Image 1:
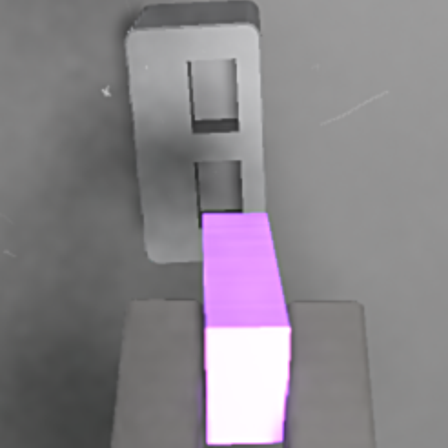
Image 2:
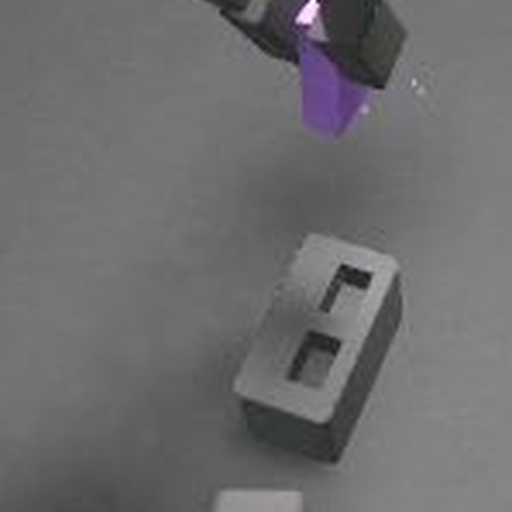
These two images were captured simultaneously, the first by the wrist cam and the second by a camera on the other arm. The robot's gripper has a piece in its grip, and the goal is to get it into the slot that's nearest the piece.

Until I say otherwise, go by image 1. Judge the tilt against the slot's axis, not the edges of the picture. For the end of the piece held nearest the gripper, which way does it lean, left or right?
right
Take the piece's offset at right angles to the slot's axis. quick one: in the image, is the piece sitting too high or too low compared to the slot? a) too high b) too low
b
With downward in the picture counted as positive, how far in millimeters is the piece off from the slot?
+1.0 mm
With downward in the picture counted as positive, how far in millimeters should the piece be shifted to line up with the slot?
-1.0 mm
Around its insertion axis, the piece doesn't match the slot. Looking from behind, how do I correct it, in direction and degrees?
Counter-clockwise by 3°
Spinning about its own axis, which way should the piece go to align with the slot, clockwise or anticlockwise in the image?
It should go anticlockwise.
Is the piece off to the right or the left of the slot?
It's off to the right.
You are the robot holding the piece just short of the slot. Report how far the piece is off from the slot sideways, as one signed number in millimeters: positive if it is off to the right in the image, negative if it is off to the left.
+5.9 mm
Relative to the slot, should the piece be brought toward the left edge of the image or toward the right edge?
It should be brought toward the left edge.
